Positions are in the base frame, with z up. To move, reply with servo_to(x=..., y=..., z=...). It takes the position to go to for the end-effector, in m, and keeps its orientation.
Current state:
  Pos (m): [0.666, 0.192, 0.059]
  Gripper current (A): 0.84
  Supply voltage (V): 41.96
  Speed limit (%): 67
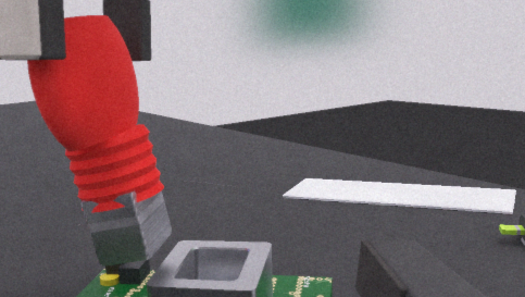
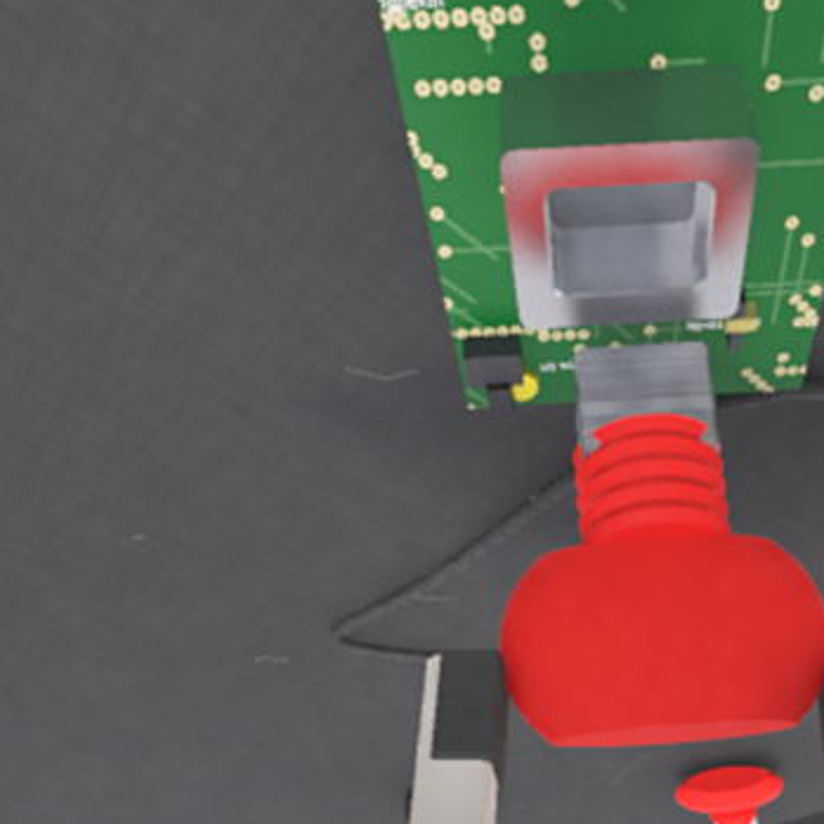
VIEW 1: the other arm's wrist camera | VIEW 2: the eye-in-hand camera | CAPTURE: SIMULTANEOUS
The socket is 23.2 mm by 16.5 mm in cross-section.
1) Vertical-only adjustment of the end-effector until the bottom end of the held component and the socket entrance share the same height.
servo_to(x=0.666, y=0.192, z=0.055)
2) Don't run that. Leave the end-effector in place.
servo_to(x=0.666, y=0.192, z=0.059)
